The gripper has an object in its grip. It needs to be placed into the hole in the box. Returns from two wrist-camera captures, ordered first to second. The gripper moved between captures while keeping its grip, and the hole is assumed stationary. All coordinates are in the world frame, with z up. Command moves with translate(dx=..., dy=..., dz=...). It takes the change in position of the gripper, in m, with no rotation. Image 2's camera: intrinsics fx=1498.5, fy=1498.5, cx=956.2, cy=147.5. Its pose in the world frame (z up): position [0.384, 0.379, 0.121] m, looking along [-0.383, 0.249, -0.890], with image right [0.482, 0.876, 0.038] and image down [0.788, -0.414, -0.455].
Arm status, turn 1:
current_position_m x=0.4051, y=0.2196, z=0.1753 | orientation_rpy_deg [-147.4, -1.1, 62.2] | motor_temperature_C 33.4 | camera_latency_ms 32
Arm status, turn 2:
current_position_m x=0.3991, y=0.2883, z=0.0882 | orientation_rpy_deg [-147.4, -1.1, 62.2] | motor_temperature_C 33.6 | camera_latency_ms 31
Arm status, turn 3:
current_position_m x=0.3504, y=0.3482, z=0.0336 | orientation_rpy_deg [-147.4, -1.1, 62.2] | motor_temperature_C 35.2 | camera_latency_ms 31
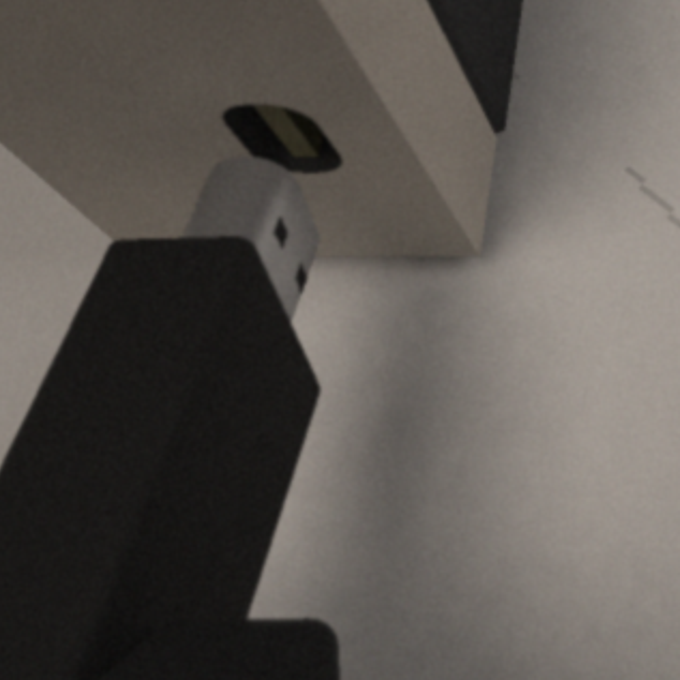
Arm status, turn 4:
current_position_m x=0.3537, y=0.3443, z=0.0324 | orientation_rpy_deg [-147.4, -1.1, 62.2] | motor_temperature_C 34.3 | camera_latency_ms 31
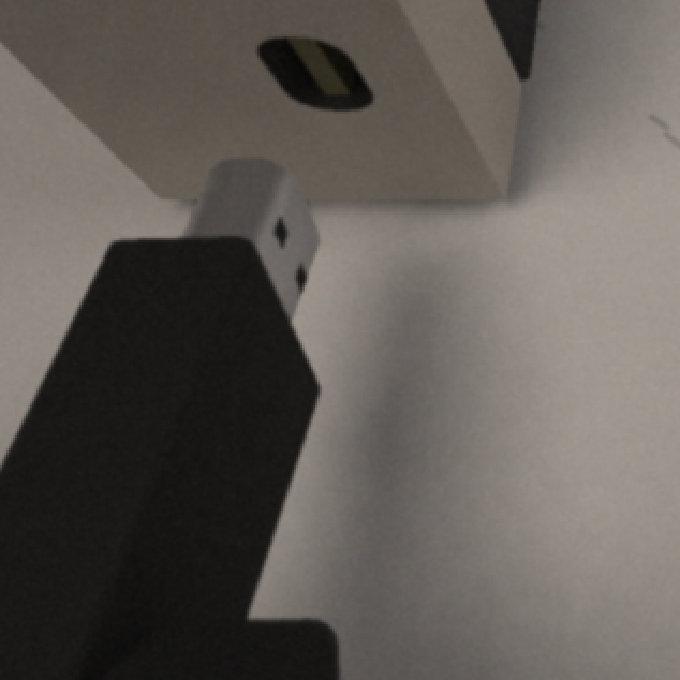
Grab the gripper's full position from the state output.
x=0.3537, y=0.3443, z=0.0324
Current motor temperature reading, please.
34.3 C
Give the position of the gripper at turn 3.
x=0.3504, y=0.3482, z=0.0336
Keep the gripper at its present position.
translate(dx=0.0000, dy=0.0000, dz=0.0000)
